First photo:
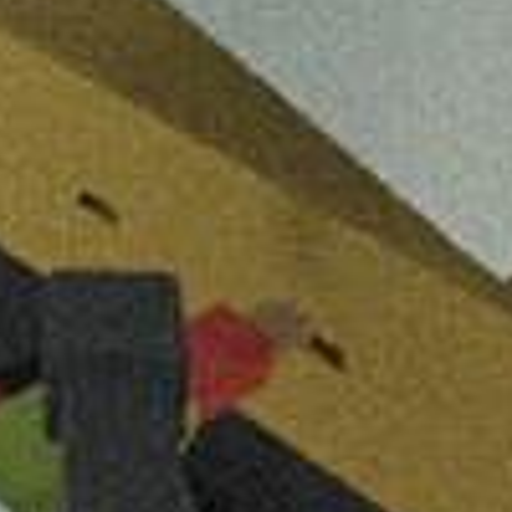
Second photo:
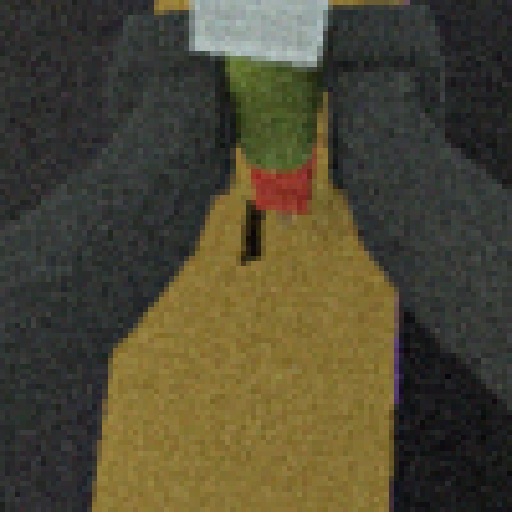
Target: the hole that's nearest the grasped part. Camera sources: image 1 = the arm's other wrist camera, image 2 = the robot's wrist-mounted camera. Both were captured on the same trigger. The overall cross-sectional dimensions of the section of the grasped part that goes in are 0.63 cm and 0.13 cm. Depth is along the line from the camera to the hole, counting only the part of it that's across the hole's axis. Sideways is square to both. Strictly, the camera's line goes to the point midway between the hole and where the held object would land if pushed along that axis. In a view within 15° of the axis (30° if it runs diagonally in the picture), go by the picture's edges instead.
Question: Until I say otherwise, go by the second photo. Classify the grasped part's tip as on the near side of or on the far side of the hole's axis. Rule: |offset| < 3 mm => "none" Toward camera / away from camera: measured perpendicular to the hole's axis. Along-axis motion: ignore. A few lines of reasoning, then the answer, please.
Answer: The second photo: tip at (290, 207), hole at (253, 231)
The first photo: tip at (298, 313), hole at (318, 346)
Let g be the gap along the axis, d the offset away from the second photo's camera, and s the offset to the right in the second photo
s ≈ 3.9 mm
In the second photo it looks 2.1 mm out along the axis: 0.38 g + 0.93 d - 0.03 s = 2.1
In the first photo it looks 0.2 mm out along the axis: 0.69 g + 0.52 d - 0.5 s = 0.2
Solving: g = 1.9 mm, d = 1.6 mm
Answer: none
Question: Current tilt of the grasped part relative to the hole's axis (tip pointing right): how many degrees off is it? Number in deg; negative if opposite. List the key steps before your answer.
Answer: Tip at (290, 207)
30 mm back along its center line: (279, 78)
If it were straight, that would be at (287, 72)
The difference has a component of 8.3 px left
At about 11.47 px/mm, that's 8.3 / 11.47 = 0.7 mm
Its rear end leans asin(0.7 / 30) = 1° that way, so its tip points right
Answer: 1
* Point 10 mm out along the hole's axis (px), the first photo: (257, 378)
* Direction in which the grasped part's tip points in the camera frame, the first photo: [0.71, -0.19, 0.68]
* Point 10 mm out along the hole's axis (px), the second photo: (250, 192)
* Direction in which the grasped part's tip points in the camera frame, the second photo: [0.05, 0.51, 0.86]
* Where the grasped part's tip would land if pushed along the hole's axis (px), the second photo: (290, 214)
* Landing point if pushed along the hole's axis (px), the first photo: (309, 307)
